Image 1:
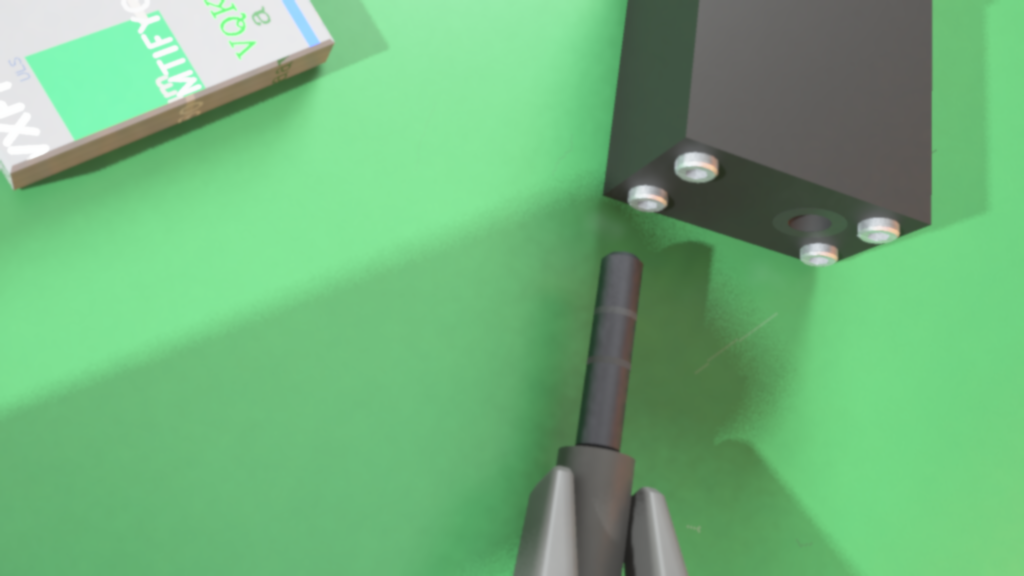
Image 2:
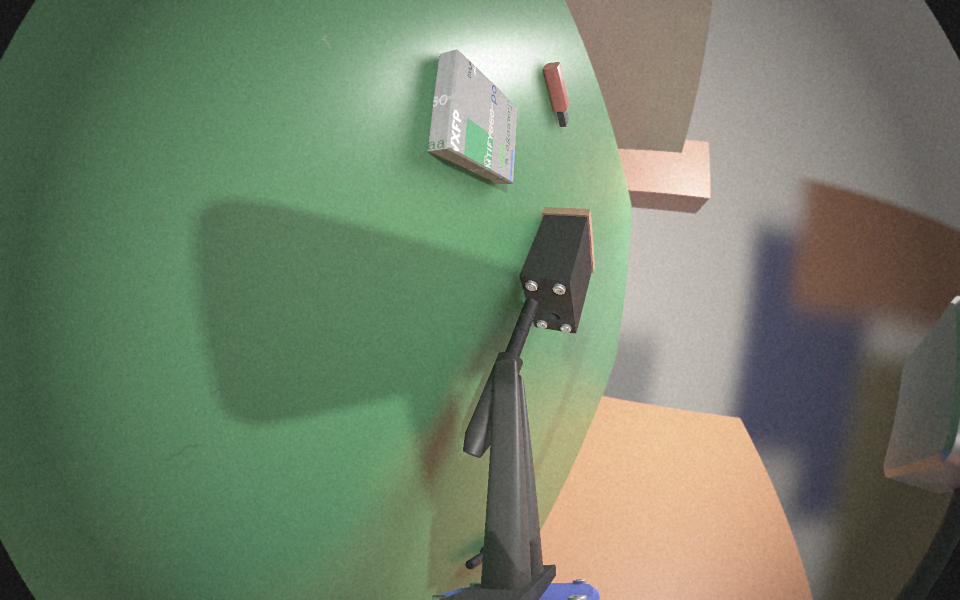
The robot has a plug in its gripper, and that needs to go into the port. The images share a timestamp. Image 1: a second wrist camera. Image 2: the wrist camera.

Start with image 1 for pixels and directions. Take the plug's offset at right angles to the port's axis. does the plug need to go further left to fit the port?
no
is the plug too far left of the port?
yes
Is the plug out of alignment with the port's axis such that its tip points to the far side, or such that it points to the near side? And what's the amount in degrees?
Far side, 1°
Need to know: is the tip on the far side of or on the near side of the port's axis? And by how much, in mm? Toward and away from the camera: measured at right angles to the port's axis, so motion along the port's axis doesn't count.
Near side, 15.4 mm
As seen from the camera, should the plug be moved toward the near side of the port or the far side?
far
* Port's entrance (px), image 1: (809,223)
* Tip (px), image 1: (622,257)
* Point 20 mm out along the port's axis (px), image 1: (803,339)
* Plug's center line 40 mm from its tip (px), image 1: (586,528)
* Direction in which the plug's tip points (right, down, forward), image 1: [0.16, -0.93, 0.33]
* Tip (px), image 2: (532,301)
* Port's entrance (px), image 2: (553,316)
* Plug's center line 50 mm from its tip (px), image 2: (493,403)
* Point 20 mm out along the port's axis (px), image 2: (543,348)
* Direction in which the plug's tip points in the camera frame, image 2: [0.37, -0.77, 0.52]
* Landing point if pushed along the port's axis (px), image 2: (541,277)
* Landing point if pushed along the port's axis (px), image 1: (633,170)
